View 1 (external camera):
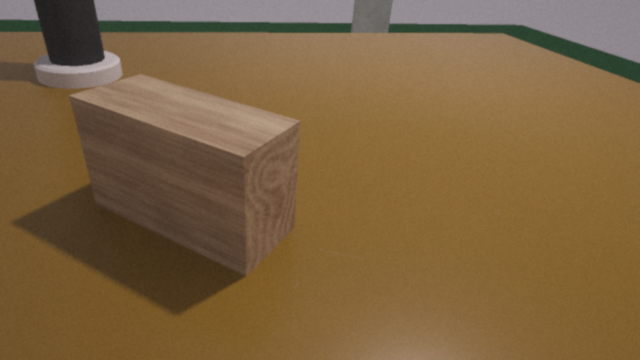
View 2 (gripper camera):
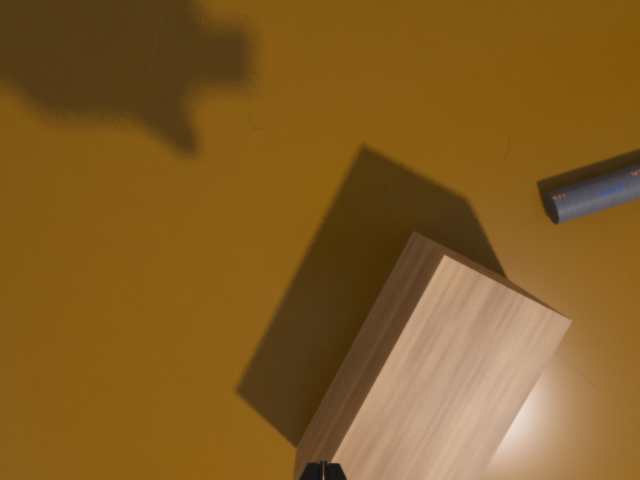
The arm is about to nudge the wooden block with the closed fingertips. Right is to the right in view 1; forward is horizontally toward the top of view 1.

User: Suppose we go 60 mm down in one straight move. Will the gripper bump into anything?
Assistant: No
